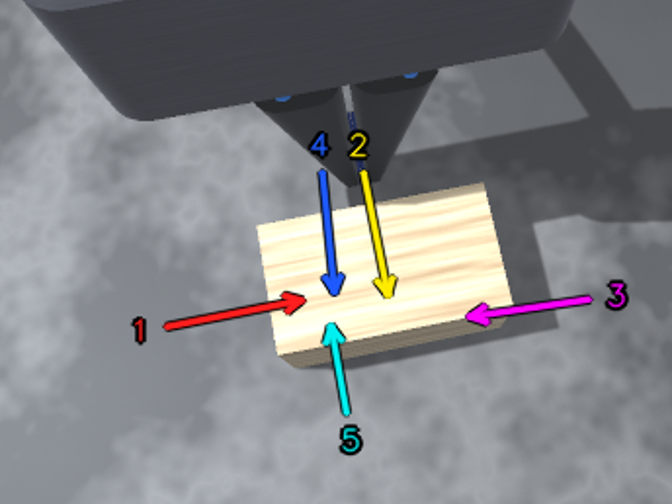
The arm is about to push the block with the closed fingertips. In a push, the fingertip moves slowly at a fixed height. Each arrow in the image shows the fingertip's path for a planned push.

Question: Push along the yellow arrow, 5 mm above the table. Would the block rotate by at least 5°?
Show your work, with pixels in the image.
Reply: The push goes from [363, 173] to [387, 294].
In the image, it goes mostly down.
The center of mass is at [385, 279]. Projected to the push's height, it's at [386, 287].
The push's line passes through the center of mass.
Pushing down, through the center of mass, slides it with almost no turn.
Answer: No
